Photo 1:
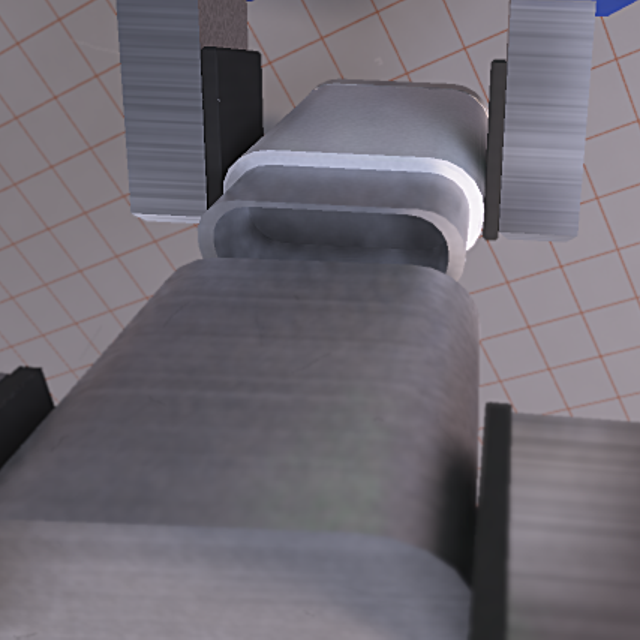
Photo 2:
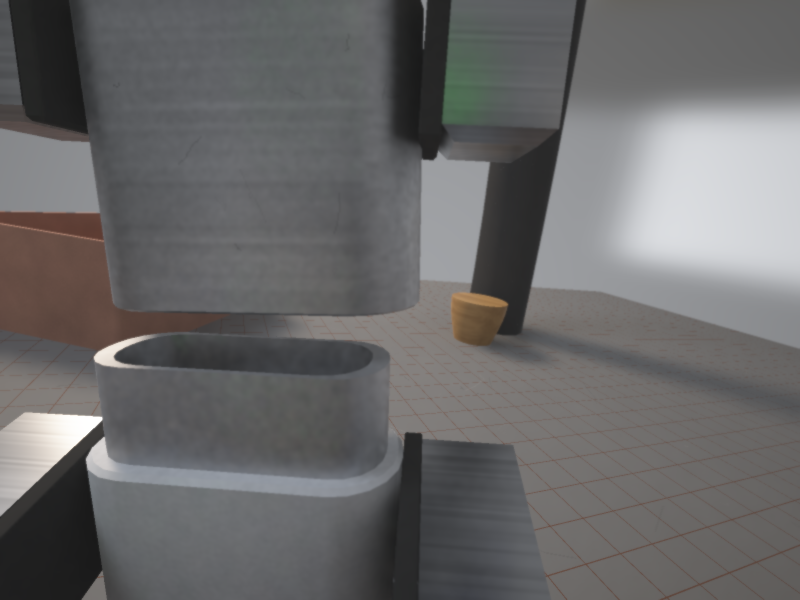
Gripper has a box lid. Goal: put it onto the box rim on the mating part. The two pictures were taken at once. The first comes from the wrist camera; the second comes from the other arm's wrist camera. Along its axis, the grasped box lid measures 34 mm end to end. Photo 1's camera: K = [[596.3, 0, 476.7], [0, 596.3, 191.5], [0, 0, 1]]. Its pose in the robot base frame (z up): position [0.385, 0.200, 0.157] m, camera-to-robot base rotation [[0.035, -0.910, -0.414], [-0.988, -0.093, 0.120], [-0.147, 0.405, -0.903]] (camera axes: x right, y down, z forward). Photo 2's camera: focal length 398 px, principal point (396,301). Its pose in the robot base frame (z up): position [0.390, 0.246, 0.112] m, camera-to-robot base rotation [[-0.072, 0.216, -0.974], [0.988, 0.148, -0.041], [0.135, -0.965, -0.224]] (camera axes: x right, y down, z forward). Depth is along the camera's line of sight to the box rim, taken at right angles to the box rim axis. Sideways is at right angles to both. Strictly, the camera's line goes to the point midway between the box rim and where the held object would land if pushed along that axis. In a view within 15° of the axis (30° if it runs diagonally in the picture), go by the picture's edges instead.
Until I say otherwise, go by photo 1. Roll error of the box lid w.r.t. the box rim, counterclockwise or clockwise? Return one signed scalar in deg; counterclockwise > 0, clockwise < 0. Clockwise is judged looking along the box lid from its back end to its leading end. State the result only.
0

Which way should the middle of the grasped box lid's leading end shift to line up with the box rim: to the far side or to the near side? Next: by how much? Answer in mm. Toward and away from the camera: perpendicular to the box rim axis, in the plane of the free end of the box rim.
7.1 mm to the near side

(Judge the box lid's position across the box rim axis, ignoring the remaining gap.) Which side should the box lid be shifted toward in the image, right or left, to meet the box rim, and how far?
Left, 2.9 mm

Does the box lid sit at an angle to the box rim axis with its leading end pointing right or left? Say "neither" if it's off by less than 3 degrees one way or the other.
neither

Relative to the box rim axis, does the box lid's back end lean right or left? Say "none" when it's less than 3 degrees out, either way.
none
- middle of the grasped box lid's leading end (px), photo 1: (321,323)
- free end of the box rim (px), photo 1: (330,250)
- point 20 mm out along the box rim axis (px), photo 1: (277,353)
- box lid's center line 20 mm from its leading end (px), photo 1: (269,451)
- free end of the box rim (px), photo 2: (247,352)
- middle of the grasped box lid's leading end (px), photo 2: (273,298)
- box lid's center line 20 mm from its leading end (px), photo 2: (263,145)
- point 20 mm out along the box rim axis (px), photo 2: (239,182)
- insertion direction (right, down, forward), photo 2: [-0.03, 0.98, 0.21]
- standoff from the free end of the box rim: 5.1 mm
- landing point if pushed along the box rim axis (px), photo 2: (274,334)
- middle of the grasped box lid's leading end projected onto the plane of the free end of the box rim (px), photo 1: (331,299)

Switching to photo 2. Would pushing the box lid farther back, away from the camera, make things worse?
Yes

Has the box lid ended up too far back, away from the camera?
Yes
